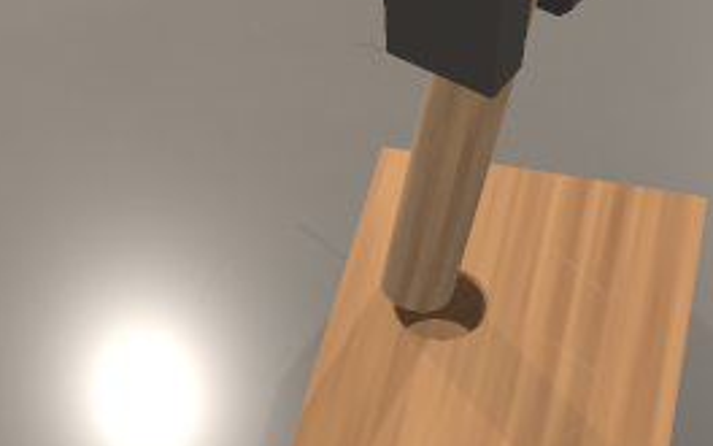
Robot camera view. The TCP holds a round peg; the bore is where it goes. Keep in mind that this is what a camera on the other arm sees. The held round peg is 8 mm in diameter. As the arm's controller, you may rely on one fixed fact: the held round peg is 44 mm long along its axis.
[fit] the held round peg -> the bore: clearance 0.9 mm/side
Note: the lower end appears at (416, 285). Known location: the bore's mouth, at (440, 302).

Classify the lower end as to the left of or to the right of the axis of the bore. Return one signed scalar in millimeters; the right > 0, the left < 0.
-2.7

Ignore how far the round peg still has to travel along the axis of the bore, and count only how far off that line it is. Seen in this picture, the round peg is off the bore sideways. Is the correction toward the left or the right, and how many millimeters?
Toward the right, 2.7 mm

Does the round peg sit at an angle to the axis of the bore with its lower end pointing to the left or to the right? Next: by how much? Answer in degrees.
8° left

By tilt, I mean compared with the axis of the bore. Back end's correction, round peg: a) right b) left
b

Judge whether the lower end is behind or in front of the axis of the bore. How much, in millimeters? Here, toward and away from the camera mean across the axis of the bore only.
1.5 mm behind

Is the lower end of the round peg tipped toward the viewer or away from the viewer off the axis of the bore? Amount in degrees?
7° toward

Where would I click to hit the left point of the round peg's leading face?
(380, 279)

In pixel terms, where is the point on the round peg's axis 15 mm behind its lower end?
(443, 181)

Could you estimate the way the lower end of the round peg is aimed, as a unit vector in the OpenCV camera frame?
[-0.08, 0.67, 0.74]

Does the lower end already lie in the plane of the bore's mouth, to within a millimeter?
yes

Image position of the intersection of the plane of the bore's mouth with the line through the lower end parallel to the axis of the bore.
(416, 290)

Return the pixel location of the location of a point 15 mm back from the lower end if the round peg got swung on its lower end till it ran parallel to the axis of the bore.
(421, 191)

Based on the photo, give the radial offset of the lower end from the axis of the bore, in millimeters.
3.1
